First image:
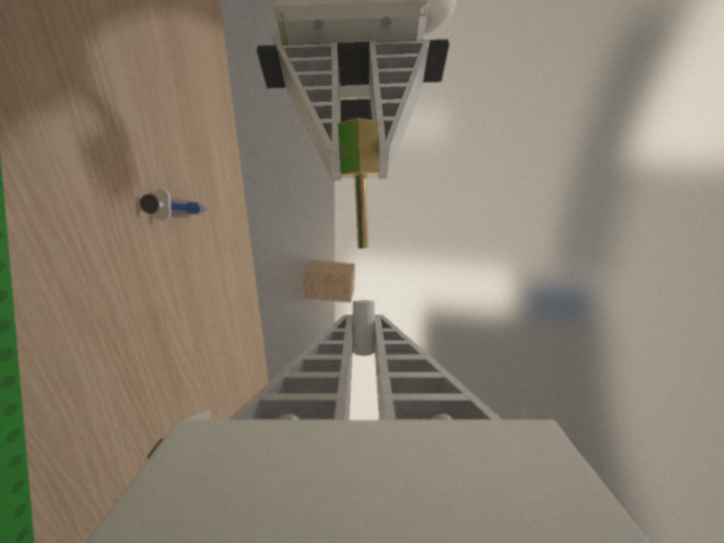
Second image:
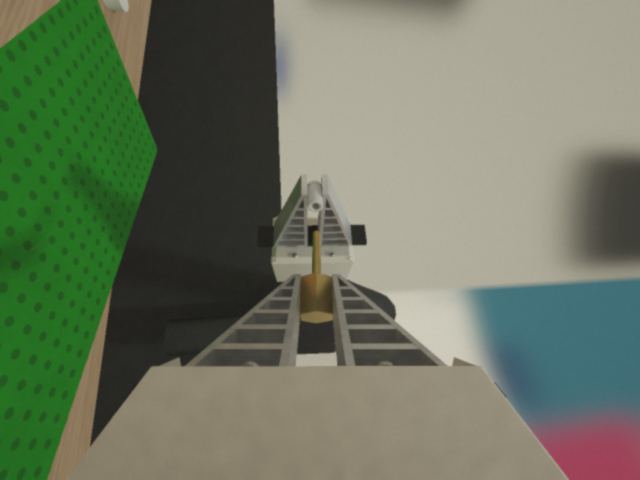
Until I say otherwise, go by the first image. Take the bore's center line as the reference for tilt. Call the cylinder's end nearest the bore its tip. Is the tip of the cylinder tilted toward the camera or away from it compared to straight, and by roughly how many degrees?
Away from the camera, 9°

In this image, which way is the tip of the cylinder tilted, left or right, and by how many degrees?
Right, 2 degrees
